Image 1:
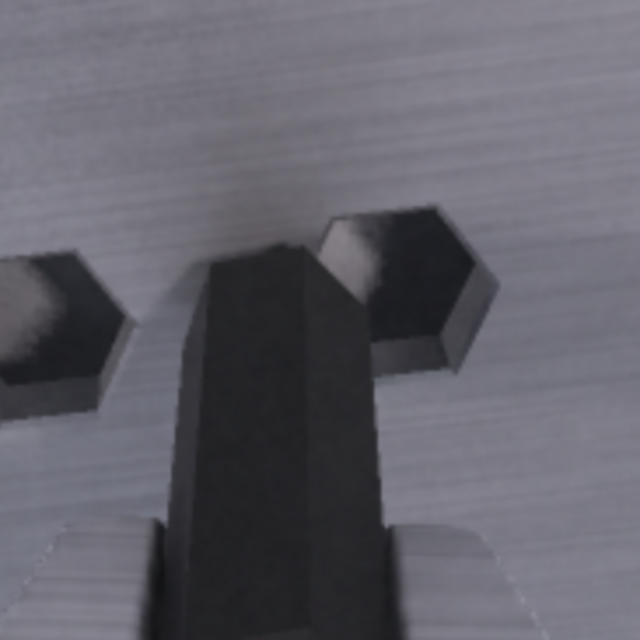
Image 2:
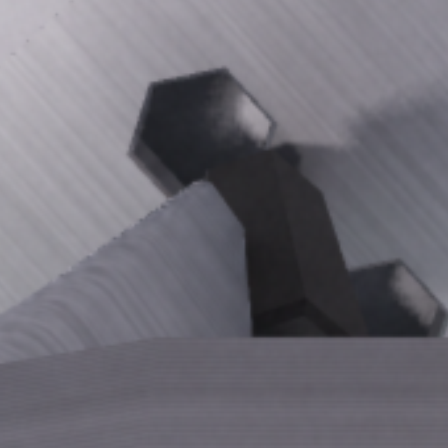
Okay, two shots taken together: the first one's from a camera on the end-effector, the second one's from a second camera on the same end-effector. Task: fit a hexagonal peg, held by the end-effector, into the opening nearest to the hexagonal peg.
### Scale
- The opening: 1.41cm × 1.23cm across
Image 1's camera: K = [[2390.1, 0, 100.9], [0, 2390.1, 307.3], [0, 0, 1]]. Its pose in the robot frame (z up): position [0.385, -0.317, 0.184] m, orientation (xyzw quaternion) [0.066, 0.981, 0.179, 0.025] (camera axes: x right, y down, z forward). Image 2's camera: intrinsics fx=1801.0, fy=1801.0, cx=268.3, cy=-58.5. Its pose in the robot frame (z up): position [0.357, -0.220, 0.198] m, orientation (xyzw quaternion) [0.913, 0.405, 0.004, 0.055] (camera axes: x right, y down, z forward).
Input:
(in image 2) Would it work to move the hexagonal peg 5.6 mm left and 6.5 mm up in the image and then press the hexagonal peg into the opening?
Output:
No. Tilt the hexagonal peg's back end 4.9° left, pivoting on its tip. Roll it 6.0° clockwise, as seen from its back end. Then make that move, and slide it straight in.
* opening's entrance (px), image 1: (393, 298)
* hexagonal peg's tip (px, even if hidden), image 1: (275, 322)
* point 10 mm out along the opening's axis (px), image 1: (407, 350)
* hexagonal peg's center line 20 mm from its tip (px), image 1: (273, 458)
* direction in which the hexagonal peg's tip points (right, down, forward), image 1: [0.07, -0.42, 0.90]
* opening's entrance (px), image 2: (202, 139)
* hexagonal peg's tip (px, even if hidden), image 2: (257, 211)
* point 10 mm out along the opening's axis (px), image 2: (194, 162)
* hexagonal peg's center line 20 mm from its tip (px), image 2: (266, 269)
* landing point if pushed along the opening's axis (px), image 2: (258, 204)
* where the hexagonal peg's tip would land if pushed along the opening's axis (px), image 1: (273, 308)

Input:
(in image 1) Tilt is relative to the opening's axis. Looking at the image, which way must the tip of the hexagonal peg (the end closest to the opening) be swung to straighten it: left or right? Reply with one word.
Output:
left

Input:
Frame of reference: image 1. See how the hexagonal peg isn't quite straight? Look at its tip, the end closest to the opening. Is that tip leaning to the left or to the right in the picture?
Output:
Right
